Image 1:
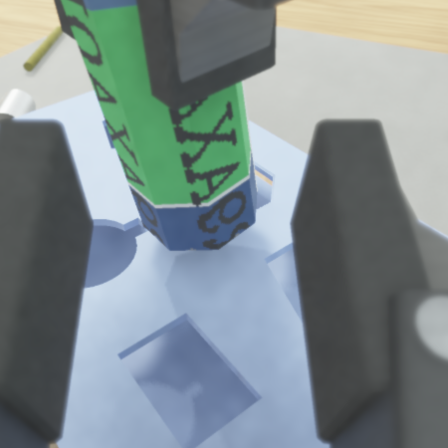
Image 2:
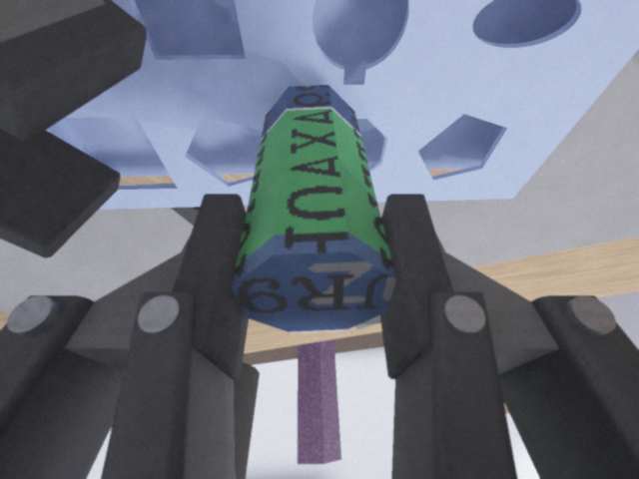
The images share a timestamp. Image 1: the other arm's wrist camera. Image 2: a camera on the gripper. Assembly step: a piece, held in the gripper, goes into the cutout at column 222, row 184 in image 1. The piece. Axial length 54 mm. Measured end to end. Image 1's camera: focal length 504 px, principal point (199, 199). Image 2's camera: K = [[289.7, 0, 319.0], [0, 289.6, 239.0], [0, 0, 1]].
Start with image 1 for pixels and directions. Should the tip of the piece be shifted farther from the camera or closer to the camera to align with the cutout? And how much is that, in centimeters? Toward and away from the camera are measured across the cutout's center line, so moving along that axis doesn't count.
1.8 cm farther
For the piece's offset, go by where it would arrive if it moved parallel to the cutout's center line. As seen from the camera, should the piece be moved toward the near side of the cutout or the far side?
far
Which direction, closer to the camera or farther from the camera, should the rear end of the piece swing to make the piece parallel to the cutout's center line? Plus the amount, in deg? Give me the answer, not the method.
5° farther
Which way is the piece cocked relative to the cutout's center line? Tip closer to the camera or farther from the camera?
Farther
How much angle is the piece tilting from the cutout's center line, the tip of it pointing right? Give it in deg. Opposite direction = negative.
+6
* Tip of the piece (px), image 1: (200, 207)
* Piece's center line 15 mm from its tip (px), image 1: (188, 154)
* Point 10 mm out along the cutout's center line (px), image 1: (221, 152)
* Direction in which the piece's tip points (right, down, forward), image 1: [0.17, 0.71, 0.68]
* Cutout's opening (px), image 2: (346, 153)
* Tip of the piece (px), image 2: (311, 130)
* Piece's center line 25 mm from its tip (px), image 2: (312, 186)
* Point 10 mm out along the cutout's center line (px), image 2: (349, 173)
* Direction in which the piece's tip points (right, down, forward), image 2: [-0.03, -0.75, 0.66]
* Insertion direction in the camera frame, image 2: [-0.04, -0.83, 0.55]
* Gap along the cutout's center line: 0.8 cm
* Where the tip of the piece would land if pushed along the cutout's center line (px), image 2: (310, 114)
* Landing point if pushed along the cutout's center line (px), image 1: (203, 234)
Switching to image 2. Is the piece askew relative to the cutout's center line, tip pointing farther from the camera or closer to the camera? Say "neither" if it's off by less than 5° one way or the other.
Farther
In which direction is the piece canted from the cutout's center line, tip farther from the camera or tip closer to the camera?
Farther
